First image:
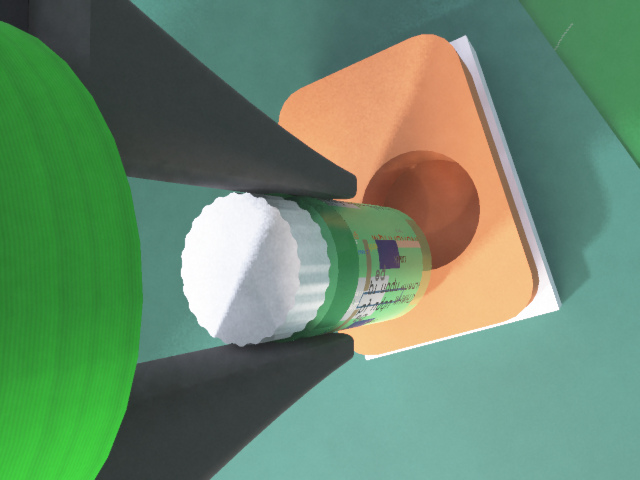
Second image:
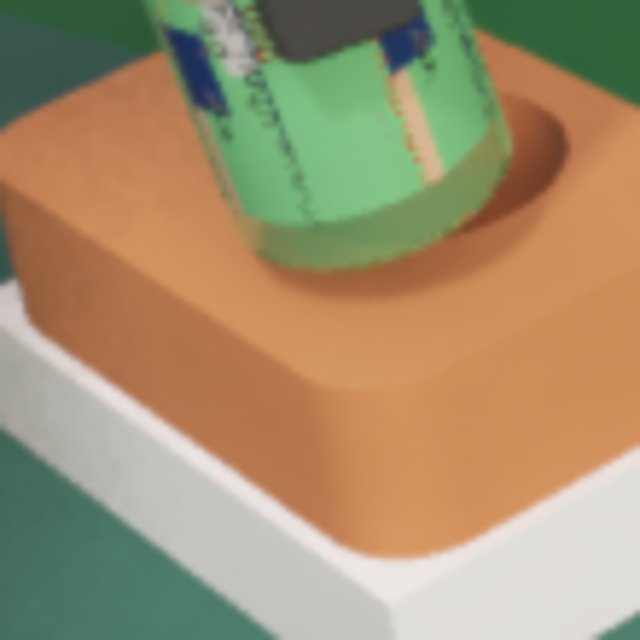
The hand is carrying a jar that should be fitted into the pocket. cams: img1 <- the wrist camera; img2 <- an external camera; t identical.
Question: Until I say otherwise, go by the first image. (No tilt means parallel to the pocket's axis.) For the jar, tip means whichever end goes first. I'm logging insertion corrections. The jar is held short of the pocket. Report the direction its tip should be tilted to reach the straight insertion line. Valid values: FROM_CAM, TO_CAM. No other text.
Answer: FROM_CAM
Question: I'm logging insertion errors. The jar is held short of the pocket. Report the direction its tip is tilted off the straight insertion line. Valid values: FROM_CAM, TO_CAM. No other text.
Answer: TO_CAM
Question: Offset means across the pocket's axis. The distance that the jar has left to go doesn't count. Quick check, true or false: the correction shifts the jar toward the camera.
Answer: True
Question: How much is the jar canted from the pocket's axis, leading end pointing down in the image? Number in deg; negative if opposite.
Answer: 0
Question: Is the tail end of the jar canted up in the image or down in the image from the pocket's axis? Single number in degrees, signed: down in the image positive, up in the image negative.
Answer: 0
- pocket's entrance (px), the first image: [418, 210]
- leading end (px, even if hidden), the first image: [380, 263]
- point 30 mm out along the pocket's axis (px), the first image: [391, 204]
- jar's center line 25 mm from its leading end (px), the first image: [341, 264]
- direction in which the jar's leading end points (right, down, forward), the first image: [0.53, 0.01, 0.85]
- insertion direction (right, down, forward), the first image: [0.40, 0.01, 0.92]
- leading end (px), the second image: [376, 192]
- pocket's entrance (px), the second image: [419, 163]
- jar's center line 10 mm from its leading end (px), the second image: [352, 127]
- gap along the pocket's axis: 8 mm
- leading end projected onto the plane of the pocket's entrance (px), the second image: [386, 245]
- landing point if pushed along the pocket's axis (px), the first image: [388, 262]
